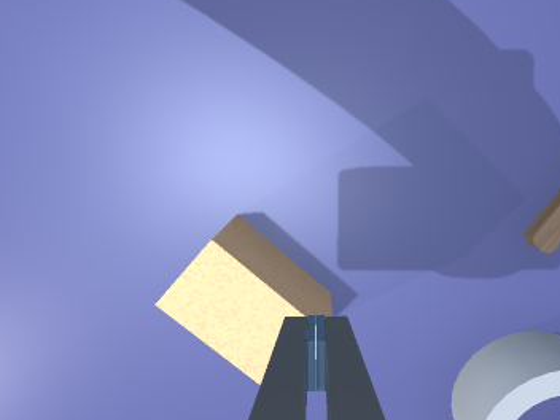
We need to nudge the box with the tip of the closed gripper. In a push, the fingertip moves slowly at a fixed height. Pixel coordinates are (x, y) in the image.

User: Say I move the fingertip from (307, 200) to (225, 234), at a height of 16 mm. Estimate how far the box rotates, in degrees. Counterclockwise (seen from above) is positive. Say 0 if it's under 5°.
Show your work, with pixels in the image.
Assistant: In the image, it goes mostly left.
The center of mass is at (255, 297). Projected to the push's height, it's at (259, 287).
The push's line passes above the center of mass.
Pushing left, above the center of mass, turns it counterclockwise.
Answer: 25
